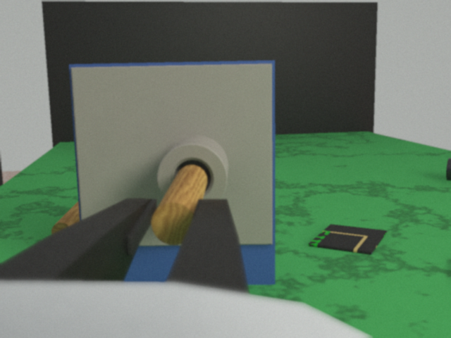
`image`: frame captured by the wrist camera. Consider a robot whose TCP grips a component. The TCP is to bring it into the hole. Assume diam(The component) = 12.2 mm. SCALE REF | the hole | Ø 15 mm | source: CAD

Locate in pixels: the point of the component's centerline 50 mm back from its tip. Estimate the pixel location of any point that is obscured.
(178,212)
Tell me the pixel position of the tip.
(191,180)
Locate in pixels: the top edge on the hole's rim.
(191,160)
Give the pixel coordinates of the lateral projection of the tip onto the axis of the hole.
(191,179)
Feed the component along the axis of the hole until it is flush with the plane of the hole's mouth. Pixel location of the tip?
(192,179)
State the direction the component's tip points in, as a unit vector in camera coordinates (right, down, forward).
[0.02, -0.17, 0.98]
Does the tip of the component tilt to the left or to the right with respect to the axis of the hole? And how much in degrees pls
0°
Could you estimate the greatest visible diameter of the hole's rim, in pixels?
38 px
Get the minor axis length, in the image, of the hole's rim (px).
37 px
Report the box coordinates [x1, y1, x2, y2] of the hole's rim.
[173, 160, 210, 197]
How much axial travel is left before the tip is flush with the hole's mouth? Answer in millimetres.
Can't tell exactly when looking along the axis: about 0 to 9 mm. A look from the side would settle it.
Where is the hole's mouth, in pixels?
(192,178)
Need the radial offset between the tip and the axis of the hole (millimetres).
0.2 mm
